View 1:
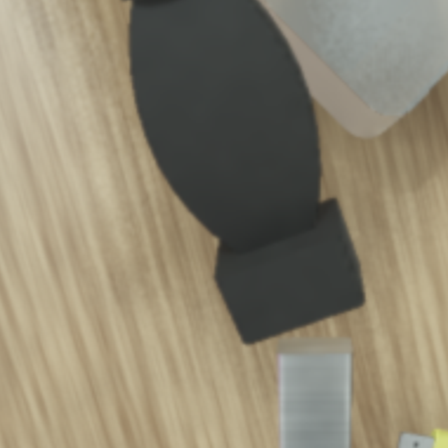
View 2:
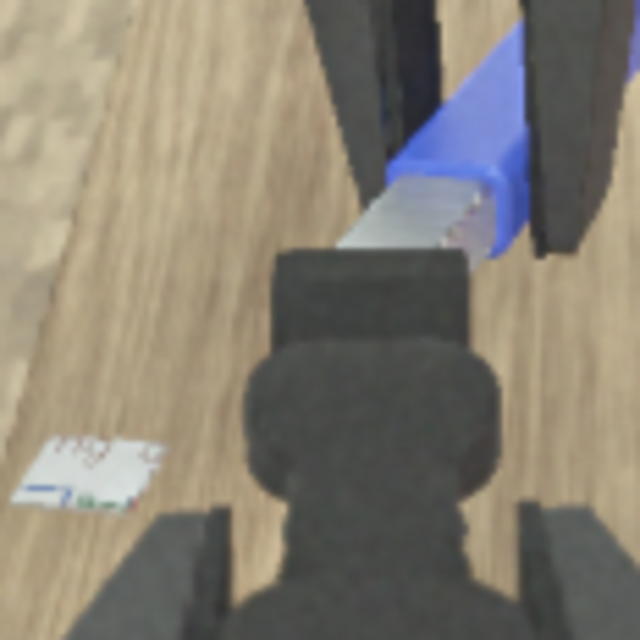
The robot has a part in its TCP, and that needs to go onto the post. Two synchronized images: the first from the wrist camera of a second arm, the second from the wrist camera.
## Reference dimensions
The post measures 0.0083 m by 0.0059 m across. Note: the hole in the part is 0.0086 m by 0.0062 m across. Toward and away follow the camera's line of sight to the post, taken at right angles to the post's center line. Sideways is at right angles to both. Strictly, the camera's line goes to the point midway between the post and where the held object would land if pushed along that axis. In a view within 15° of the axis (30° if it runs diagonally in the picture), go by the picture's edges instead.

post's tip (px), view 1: (314, 345)
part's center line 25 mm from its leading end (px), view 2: (373, 436)
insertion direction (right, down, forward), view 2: [0.33, -0.44, 0.83]
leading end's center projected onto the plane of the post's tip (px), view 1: (304, 345)
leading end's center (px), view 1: (303, 304)
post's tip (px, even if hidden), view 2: (377, 295)
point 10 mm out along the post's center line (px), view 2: (330, 352)
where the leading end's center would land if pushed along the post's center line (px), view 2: (392, 298)
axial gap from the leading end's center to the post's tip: 5 mm
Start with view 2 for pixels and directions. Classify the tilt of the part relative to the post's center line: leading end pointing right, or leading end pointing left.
left
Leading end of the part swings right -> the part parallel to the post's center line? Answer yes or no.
yes
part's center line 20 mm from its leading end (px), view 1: (234, 131)
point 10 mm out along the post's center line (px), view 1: (314, 256)
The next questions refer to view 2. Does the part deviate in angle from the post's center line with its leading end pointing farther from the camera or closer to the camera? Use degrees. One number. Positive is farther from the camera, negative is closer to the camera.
19
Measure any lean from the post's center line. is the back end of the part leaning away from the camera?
no
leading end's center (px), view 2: (371, 324)
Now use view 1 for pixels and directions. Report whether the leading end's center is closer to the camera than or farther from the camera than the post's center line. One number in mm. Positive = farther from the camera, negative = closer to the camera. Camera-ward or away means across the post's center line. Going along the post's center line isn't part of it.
0
